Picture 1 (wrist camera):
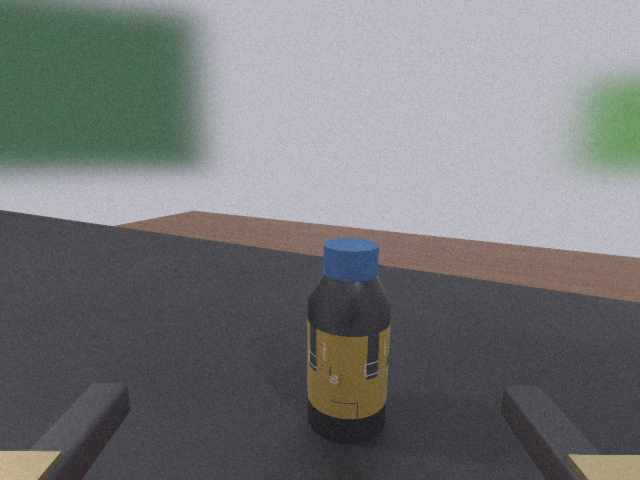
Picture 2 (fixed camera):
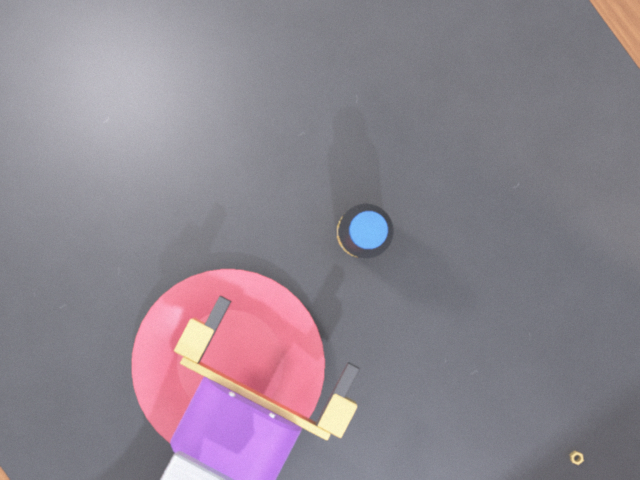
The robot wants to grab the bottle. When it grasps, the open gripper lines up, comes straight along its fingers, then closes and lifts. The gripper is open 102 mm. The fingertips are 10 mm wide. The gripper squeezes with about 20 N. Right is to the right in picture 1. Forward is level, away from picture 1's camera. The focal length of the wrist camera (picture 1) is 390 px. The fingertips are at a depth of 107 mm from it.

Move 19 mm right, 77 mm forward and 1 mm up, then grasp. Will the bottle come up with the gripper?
No.
